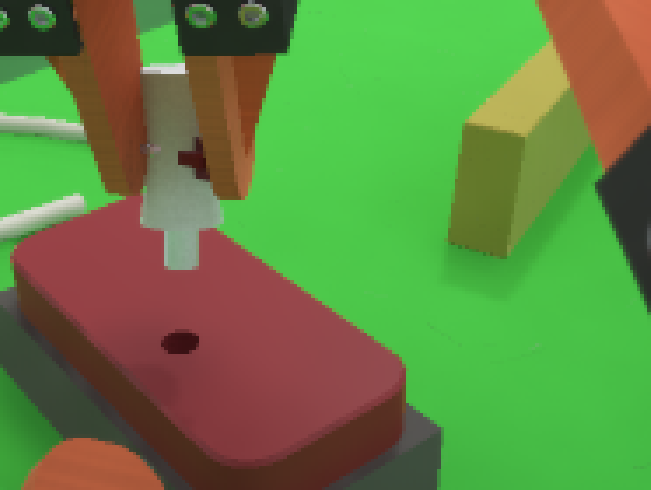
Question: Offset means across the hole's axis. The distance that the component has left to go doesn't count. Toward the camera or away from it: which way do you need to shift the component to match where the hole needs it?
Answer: Toward
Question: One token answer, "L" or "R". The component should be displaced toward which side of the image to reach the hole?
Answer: L
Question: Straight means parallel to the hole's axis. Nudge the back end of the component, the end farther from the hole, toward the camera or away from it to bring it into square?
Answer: Toward the camera
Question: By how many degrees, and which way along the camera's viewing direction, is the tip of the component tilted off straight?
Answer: 18° toward the camera
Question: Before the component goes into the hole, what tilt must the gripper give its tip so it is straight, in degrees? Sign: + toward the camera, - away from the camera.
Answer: -18°
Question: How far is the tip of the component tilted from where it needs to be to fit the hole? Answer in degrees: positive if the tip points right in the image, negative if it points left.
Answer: -6°
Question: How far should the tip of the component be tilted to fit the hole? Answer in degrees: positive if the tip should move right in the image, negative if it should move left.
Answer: +6°
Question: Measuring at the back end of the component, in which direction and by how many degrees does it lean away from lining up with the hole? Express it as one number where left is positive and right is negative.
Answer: -6°
